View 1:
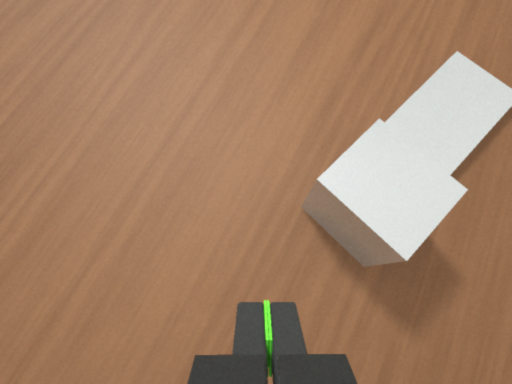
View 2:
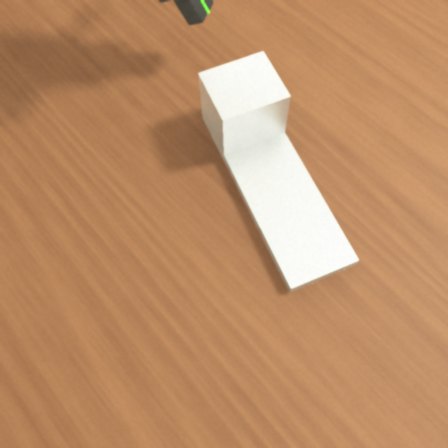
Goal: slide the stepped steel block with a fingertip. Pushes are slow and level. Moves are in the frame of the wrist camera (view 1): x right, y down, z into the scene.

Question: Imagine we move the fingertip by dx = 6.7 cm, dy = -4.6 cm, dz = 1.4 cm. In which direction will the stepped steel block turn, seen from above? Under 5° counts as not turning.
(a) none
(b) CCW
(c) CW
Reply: b
